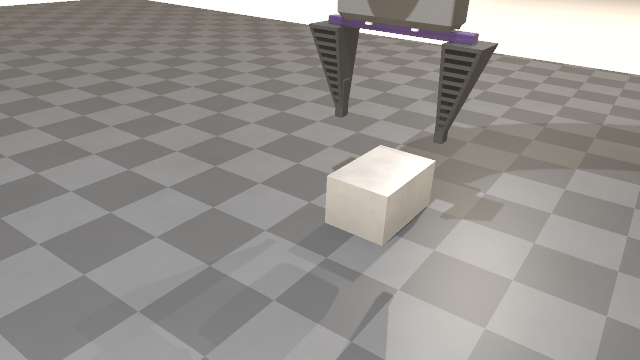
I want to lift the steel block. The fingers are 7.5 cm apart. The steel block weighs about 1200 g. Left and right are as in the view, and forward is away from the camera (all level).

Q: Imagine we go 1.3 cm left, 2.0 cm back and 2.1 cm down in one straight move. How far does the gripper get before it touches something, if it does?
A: All the way
